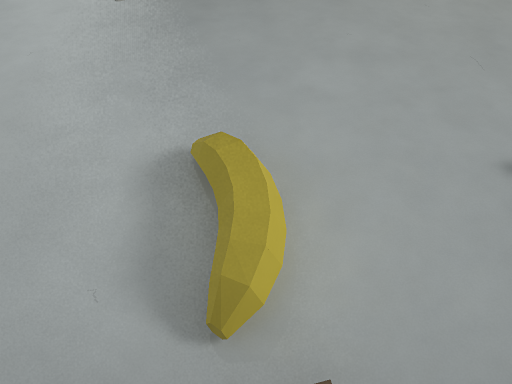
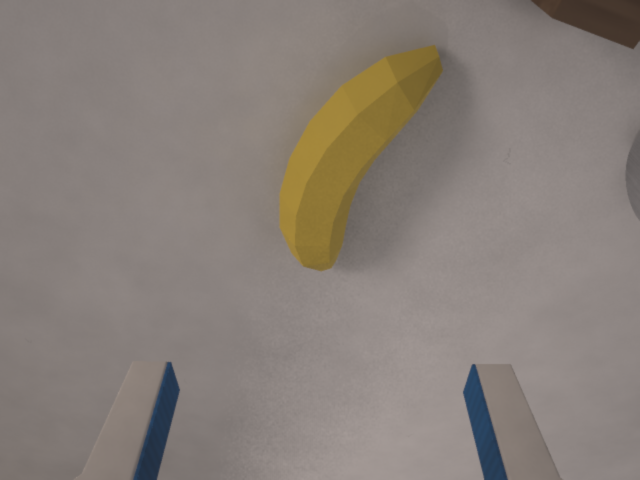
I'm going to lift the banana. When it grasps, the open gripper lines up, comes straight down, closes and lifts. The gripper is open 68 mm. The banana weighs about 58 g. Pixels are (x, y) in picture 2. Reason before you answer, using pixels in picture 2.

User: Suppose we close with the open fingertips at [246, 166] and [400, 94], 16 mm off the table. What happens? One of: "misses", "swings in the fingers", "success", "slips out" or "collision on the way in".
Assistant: Way in: a finger hits the banana at [408, 114].
Answer: collision on the way in
